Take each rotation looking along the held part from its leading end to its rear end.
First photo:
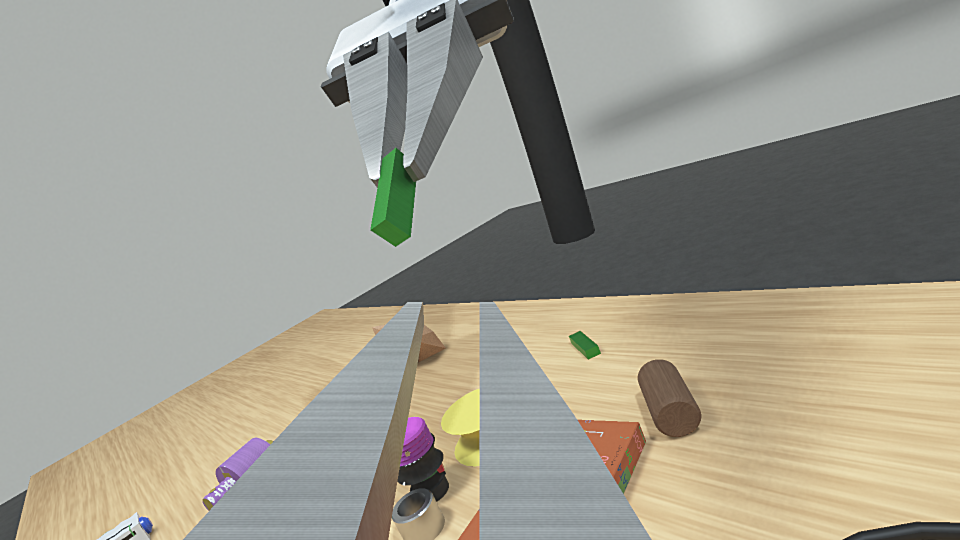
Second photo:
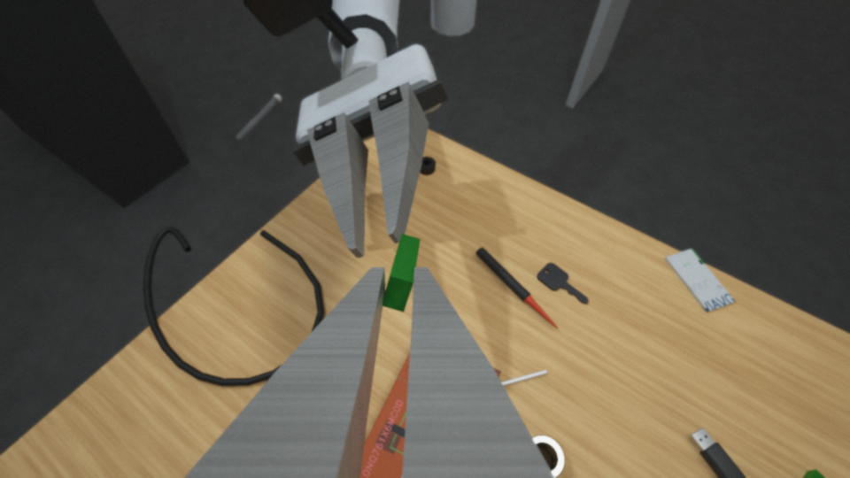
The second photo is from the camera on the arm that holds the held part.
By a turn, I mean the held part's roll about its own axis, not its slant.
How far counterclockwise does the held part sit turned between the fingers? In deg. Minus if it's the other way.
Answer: 17

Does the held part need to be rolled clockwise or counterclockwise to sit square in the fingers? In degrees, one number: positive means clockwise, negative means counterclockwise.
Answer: 17
